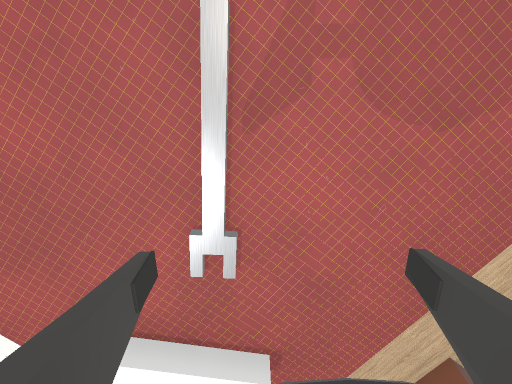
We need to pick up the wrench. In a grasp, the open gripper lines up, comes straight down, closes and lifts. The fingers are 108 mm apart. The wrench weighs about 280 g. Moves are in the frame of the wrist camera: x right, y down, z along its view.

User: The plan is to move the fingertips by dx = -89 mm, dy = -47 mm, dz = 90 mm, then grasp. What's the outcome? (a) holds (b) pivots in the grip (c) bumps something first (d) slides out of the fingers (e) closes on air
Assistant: c

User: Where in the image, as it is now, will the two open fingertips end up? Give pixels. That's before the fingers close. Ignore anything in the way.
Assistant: [75, 170] and [222, 168]

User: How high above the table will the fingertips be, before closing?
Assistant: 3 mm
